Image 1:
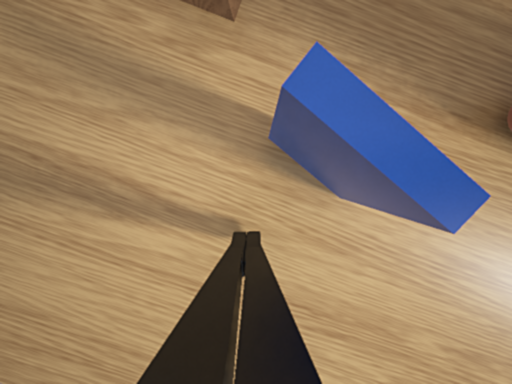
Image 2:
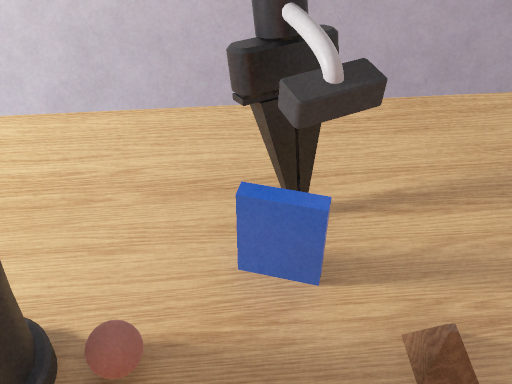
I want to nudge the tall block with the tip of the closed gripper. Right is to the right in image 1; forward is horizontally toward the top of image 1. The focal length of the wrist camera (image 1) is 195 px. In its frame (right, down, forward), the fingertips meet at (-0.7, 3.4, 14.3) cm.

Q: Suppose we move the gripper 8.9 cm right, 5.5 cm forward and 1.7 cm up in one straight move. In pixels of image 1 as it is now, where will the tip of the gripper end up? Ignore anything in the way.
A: (389, 161)

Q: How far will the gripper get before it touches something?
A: About 6.1 cm
